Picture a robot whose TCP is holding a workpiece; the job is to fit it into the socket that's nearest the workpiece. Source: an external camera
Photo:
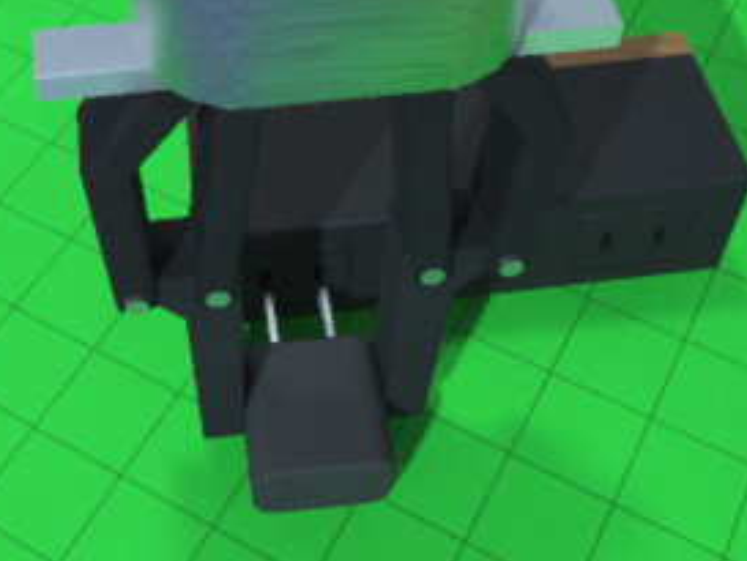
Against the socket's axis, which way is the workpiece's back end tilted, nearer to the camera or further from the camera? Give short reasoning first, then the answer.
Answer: If it were straight, the workpiece would be seen about 56° from end-on
It's seen about 62° from end-on
Its back end leans 62 - 56 = 6° further from the camera, so its leading end points nearer to the camera
Answer: further
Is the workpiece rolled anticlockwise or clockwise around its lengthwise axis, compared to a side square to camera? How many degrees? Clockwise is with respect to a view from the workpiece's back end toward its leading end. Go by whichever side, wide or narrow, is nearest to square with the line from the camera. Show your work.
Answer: Across its leading end, its midline runs from (264, 299) to (325, 293)
Square to the camera, that would run from (264, 301) to (325, 292)
So it's rolled about 6° clockwise
Answer: clockwise, 6 deg
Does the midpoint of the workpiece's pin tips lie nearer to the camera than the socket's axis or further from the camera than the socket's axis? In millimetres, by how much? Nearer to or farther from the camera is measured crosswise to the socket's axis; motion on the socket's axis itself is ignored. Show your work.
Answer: Leading end at (294, 296), socket at (292, 277)
Gap along the axis ≈ 1.8 mm
Pushed straight in, it lands at (293, 290)
Its miss has a component of 13.1 px further from the camera
Scale that way ≈ 2.51 px/mm
Offset = 13.1 / 2.51 = 5.2 mm
Answer: further, 5.2 mm
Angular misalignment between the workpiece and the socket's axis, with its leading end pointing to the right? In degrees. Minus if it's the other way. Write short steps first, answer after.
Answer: Leading end at (294, 296)
30 mm back along its center line: (313, 418)
If it were straight, that would be at (315, 411)
The difference has a component of 3.5 px to the left
At about 4.63 px/mm, that's 3.5 / 4.63 = 0.8 mm
Its back end leans asin(0.8 / 30) = 2° that way, so its leading end points to the right
Answer: +2
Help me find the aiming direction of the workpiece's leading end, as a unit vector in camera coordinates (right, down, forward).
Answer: [-0.10, -0.80, 0.60]
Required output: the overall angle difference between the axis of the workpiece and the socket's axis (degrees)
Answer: 6 deg
